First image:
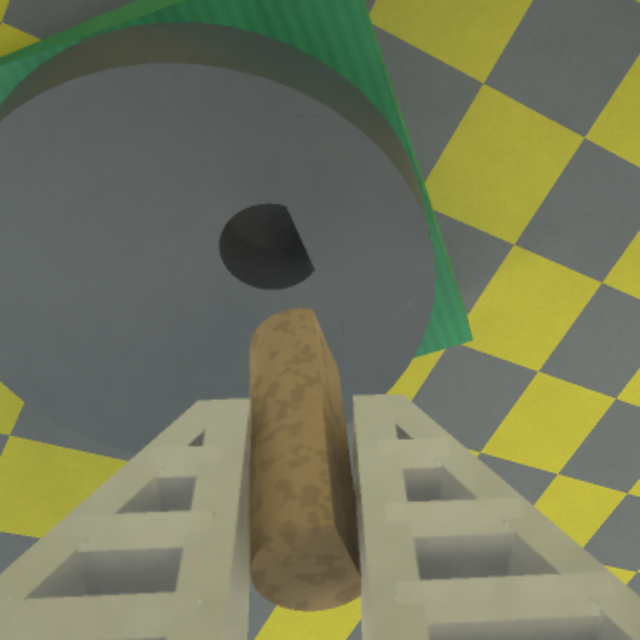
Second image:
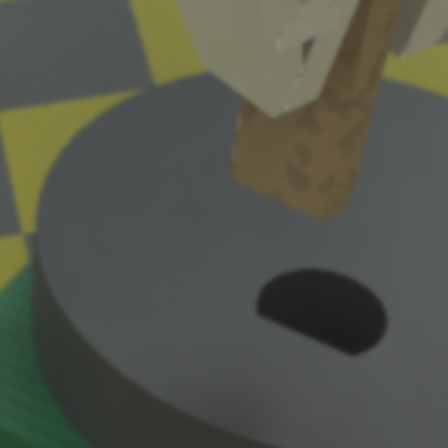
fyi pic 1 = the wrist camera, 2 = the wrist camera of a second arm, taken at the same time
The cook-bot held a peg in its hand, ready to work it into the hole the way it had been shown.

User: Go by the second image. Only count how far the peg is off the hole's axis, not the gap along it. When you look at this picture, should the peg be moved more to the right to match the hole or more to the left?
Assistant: right
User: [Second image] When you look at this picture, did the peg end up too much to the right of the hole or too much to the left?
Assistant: left
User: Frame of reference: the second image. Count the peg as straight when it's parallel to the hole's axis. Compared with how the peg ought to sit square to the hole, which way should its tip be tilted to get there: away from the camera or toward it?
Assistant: Toward it
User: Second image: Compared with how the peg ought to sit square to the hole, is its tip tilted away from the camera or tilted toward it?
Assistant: Away from the camera
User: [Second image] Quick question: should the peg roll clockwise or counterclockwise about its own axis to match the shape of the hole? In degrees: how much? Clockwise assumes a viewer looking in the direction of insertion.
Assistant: counterclockwise, 1 degree
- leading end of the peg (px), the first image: (299, 348)
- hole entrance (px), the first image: (271, 248)
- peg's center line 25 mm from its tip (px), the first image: (313, 531)
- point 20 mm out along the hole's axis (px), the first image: (267, 362)
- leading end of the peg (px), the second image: (291, 179)
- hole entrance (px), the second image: (321, 312)
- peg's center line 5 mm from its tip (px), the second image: (301, 132)
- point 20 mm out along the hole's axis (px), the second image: (364, 124)
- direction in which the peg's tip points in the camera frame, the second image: [-0.10, 0.66, 0.74]
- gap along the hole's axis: 13.5 mm
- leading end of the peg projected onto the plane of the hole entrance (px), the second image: (267, 302)
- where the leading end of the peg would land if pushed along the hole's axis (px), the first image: (298, 274)
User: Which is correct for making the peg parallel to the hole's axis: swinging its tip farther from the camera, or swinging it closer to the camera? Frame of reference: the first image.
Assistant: closer
